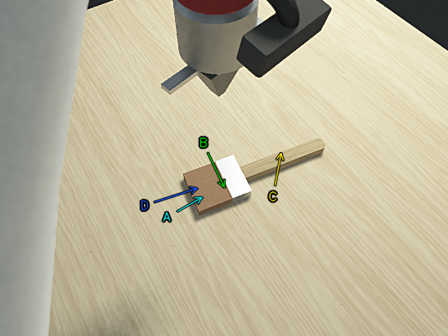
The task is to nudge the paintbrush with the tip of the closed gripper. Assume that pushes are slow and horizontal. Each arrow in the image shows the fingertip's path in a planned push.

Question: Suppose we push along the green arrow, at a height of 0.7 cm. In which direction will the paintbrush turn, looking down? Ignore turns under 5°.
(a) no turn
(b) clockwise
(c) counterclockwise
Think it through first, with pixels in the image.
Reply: The push goes from (207, 153) to (224, 186).
In the image, it goes mostly down.
The center of mass is at (242, 174).
The push's line passes left of the center of mass.
Pushing down, left of the center of mass, turns it counterclockwise.
Answer: c
